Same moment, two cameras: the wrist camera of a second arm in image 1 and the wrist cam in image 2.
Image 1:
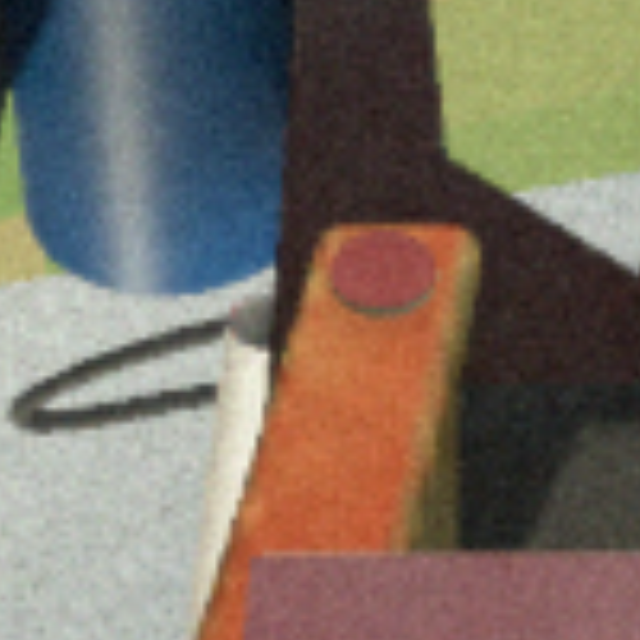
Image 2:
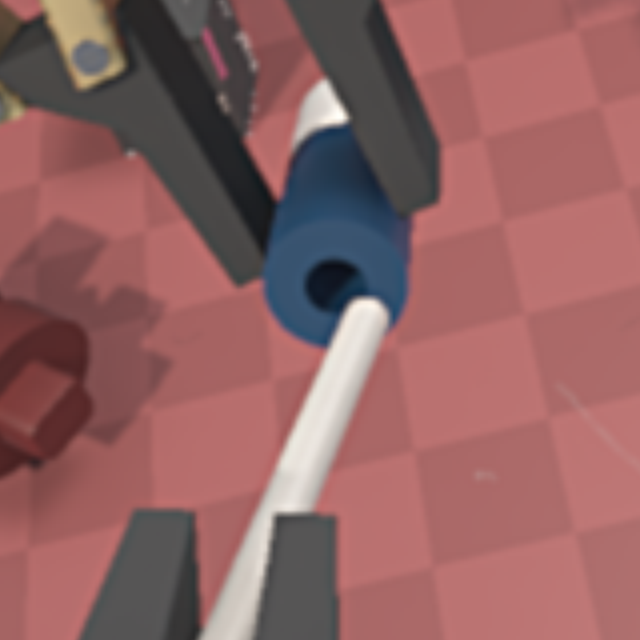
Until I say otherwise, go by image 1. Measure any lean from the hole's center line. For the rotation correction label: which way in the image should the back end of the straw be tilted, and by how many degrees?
Right, 9°

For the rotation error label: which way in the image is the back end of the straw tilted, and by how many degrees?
Left, 9°

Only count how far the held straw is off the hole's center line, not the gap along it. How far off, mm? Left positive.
-5 mm

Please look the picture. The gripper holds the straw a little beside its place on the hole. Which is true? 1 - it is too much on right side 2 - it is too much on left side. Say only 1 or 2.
1

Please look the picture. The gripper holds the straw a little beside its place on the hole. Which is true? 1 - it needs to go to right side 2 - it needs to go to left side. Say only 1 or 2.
2
